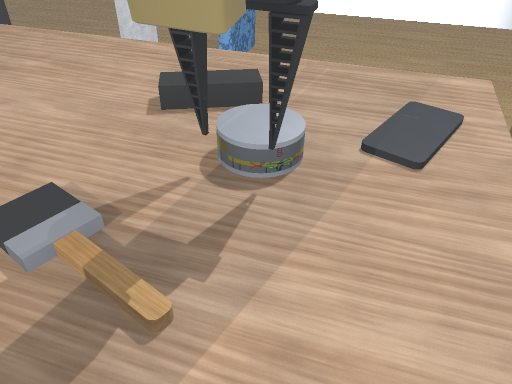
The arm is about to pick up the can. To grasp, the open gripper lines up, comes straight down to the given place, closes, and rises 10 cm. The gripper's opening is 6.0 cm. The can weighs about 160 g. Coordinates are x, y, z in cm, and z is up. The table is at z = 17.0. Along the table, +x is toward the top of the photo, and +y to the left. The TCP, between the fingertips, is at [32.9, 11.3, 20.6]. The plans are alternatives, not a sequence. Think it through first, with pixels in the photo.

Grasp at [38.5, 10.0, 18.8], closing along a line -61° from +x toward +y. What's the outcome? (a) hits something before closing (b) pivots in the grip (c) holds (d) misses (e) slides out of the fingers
Open fingertips: [226, 135] and [278, 123]
Their height above the table: 1.8 cm
Way in: a finger hits the can at [225, 121].
Answer: a

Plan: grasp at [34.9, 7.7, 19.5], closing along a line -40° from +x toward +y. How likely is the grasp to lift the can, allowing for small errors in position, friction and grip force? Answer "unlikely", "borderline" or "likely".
Open fingertips: [256, 153] and [296, 130]
Their height above the table: 2.5 cm
Way in: a finger hits the can at [258, 145].
Answer: unlikely
